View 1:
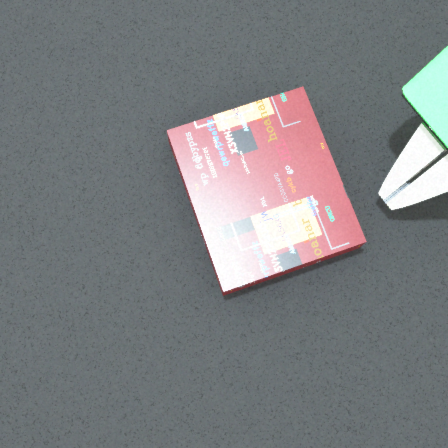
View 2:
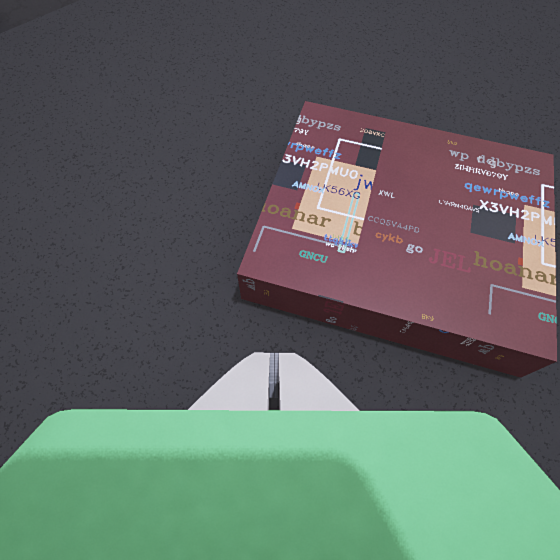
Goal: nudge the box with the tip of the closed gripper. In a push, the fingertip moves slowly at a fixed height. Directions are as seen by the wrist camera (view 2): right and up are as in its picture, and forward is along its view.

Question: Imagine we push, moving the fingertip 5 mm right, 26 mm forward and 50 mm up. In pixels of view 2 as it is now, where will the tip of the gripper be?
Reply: [287, 234]

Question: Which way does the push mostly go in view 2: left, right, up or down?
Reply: up

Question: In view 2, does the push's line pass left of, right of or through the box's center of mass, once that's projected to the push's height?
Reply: Left of it

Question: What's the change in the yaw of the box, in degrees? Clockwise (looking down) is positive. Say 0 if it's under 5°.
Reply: 17
